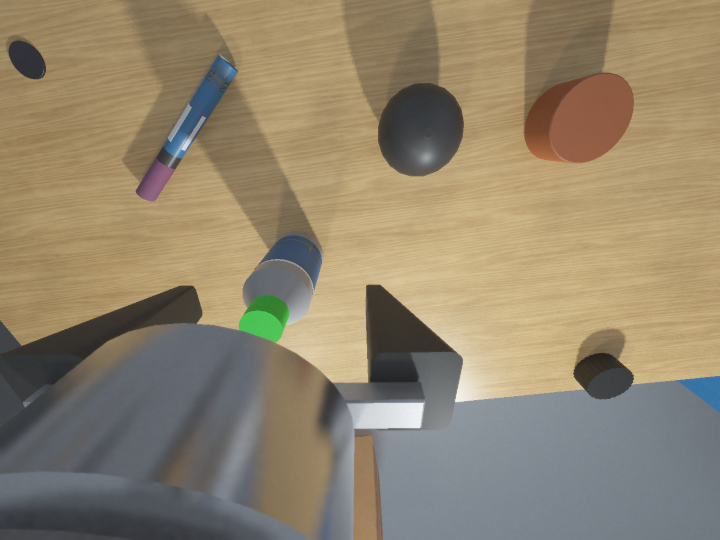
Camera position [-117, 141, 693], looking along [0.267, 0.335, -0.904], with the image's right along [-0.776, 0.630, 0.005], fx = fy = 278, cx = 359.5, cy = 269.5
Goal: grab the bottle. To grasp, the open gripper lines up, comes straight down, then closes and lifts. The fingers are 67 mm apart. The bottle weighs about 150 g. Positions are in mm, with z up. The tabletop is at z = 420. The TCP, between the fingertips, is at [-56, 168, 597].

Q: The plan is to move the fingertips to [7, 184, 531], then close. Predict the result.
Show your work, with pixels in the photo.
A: Open fingertips: [211, 314] and [307, 314]
Their height above the table: 111 mm
Way in: clear.
The fingers overlap it by 16 mm from their tips.
Width at the pads: 28 mm
Once gripped, the pads press on it head-on.
Weight: about 150 g
Center of mass: [287, 277], 0 mm horizontally from the middle of where it's gripped
The pads can hold that.
Answer: It's held firmly, and lifts cleanly.

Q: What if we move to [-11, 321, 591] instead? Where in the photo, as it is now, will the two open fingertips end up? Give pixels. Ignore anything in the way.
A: [355, 490] and [458, 490]

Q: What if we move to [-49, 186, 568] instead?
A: [247, 302] and [375, 301]

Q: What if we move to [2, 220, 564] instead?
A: [237, 379] and [344, 378]
